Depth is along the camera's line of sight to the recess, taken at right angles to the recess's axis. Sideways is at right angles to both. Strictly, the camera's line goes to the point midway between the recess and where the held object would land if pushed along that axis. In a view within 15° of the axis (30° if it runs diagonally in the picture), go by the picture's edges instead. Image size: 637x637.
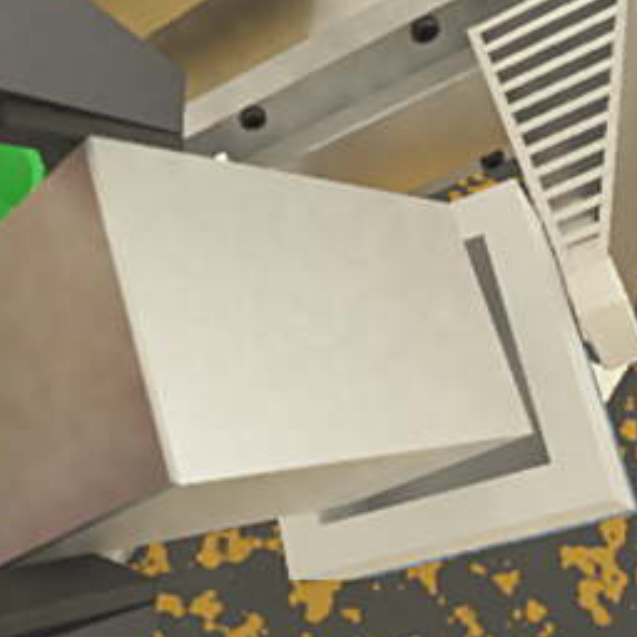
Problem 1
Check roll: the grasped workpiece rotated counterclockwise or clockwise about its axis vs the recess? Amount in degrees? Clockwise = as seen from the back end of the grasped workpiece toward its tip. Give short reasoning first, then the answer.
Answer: Across its tip, its midline runs from (364, 260) to (434, 467)
Matched to the recess, that would run from (367, 258) to (431, 469)
So it's rolled about 2° counterclockwise
So: 2° counterclockwise
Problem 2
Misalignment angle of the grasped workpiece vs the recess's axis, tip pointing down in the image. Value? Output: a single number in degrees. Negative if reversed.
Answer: -18
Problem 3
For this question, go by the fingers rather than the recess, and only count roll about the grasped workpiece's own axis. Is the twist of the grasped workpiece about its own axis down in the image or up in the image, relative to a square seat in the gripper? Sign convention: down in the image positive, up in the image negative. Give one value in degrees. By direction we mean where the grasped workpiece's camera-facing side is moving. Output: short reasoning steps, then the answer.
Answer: Across its tip, its midline runs from (364, 260) to (434, 467)
Square in the fingers, that would run from (406, 248) to (390, 471)
So it's rolled about 28° up in the image
So: -28
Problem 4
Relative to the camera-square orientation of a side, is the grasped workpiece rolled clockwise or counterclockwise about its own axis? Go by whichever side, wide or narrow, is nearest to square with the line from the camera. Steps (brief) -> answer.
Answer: Across its tip, its midline runs from (364, 260) to (434, 467)
Square to the camera, that would run from (395, 249) to (401, 472)
So it's rolled about 21° counterclockwise
So: Counterclockwise
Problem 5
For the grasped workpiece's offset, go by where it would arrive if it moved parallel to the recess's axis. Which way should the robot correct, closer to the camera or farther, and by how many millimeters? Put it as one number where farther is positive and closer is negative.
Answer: +0.9 mm
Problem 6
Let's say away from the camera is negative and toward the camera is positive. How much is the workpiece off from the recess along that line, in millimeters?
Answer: +0.9 mm
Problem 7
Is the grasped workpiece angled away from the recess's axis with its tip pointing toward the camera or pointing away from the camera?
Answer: Toward
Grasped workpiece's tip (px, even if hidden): (398, 360)
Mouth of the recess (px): (401, 380)
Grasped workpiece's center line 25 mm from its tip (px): (263, 364)
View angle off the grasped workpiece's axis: 36°
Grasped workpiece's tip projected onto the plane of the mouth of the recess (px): (414, 370)
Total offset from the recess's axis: 2.2 mm
